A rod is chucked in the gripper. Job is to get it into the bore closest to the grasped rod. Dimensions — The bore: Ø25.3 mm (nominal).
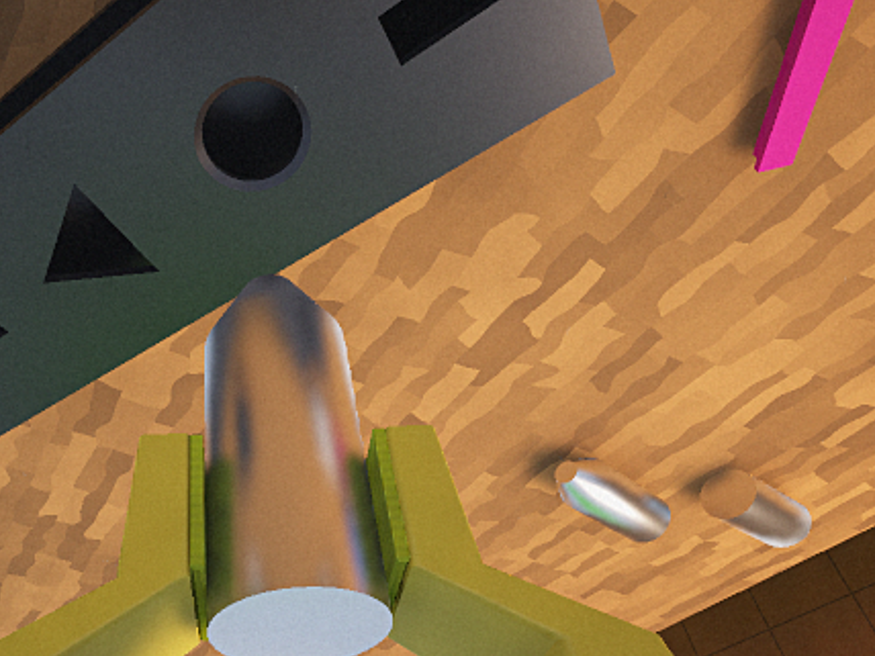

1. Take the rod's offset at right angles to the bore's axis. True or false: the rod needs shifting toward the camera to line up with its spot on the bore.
False

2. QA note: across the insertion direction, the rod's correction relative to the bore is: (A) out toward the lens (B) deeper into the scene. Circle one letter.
B

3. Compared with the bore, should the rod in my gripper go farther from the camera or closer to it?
It should go farther from the camera.
